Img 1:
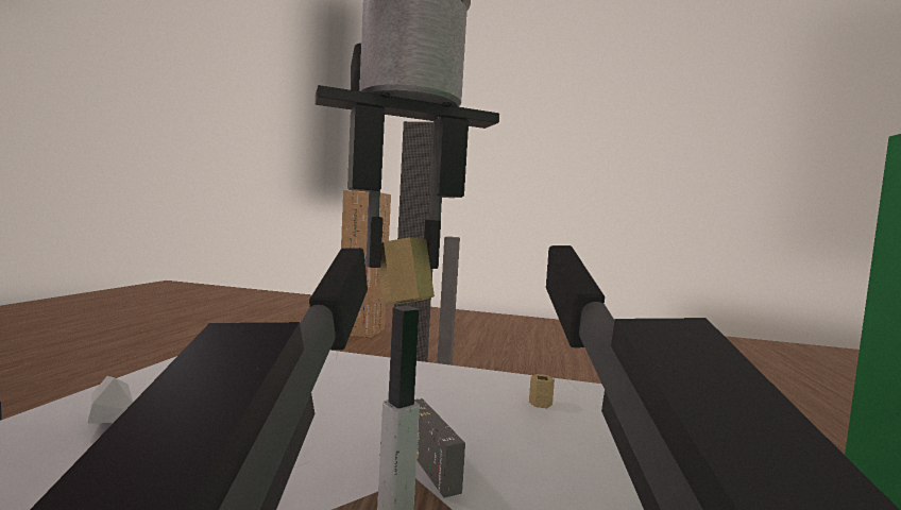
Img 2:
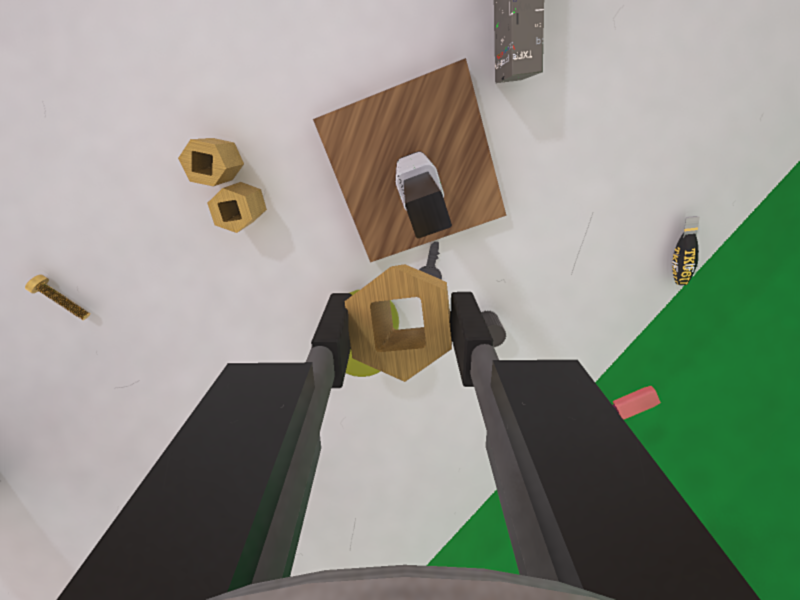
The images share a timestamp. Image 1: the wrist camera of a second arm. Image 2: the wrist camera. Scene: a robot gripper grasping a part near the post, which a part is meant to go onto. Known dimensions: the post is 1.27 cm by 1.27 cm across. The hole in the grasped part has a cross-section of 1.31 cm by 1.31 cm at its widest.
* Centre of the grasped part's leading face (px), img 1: (408, 300)
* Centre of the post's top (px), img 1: (406, 308)
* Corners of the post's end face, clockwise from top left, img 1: (392, 307), (408, 305), (419, 309), (403, 311)
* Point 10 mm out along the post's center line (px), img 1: (406, 292)
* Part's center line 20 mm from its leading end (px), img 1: (404, 266)
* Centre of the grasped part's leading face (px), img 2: (410, 308)
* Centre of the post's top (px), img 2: (428, 215)
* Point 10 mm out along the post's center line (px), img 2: (430, 221)
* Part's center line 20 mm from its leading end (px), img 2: (403, 317)
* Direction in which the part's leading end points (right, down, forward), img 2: [0.12, -0.10, 0.99]
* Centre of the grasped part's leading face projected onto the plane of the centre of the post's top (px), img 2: (409, 296)
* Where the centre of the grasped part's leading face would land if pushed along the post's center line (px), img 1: (407, 319)

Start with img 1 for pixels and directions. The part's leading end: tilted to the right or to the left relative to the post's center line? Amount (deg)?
Right, 11°

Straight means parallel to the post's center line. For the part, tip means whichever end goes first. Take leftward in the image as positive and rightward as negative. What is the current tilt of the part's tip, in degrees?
-11°

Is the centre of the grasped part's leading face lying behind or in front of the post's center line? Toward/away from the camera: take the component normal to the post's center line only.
In front

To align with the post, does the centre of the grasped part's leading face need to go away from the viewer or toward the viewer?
Away

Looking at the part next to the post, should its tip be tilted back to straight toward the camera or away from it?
Its tip should be tilted back away from the camera.

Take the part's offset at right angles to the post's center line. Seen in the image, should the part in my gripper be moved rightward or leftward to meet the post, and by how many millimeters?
Leftward, 1 mm

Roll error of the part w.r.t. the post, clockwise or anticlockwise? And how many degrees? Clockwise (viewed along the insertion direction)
Clockwise, 12°

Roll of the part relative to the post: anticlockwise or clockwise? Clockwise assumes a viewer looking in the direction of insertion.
Clockwise

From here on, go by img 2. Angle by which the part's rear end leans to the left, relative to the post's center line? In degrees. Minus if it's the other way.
4

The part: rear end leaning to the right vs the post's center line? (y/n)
No

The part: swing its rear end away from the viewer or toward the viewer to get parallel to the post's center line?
Away

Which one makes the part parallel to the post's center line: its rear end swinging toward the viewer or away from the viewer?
Away
